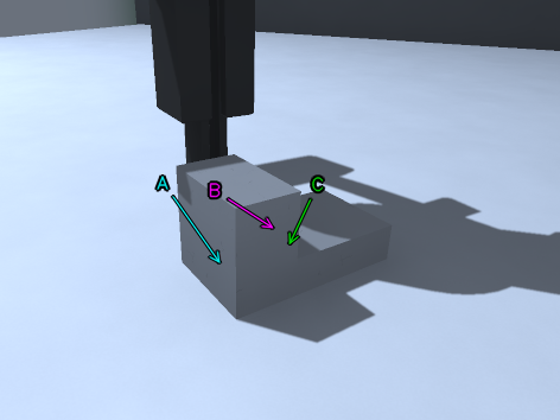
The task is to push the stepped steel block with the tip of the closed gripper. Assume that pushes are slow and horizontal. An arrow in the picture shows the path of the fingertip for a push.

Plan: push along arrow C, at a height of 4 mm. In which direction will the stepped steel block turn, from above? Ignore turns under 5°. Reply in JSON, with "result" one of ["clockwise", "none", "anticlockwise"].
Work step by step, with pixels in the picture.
The push goes from (310, 199) to (289, 243).
In the picture, it goes mostly down.
The center of mass is at (269, 232). Projected to the push's height, it's at (268, 257).
The push's line passes right of the center of mass.
Pushing down, right of the center of mass, turns it clockwise.
Answer: {"result": "clockwise"}
